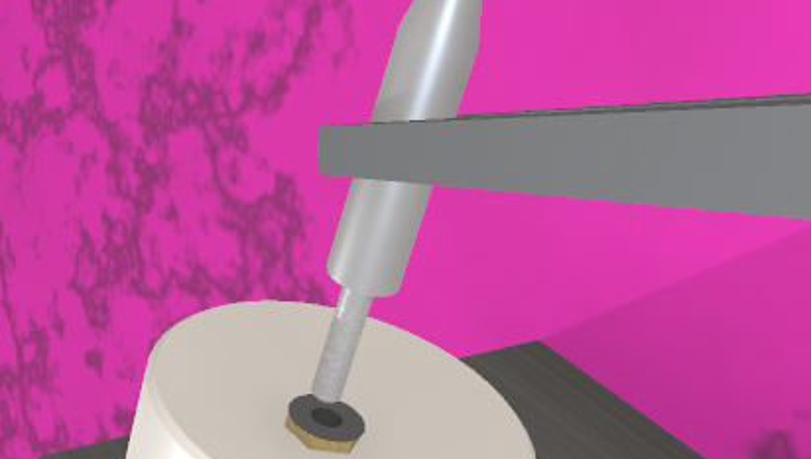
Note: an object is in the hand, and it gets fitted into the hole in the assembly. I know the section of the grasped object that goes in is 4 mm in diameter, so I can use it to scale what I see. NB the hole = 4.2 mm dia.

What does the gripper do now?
Shift the object 0.9 mm to the right. Then push it straight in.
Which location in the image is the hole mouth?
(326, 417)
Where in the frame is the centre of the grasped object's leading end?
(324, 396)
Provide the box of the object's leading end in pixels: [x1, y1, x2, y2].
[314, 390, 335, 403]
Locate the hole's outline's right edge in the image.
(342, 422)
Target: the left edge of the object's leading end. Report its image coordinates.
(314, 393)
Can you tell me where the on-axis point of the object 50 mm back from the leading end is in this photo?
(438, 38)
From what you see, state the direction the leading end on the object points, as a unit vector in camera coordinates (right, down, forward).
[-0.22, 0.90, 0.37]
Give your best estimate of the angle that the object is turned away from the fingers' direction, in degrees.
63°
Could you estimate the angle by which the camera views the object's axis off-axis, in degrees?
59°
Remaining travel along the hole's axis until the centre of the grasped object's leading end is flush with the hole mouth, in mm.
3.1 mm
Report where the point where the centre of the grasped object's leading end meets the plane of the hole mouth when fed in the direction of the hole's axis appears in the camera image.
(319, 416)
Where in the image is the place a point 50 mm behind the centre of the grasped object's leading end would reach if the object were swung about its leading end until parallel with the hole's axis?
(428, 34)
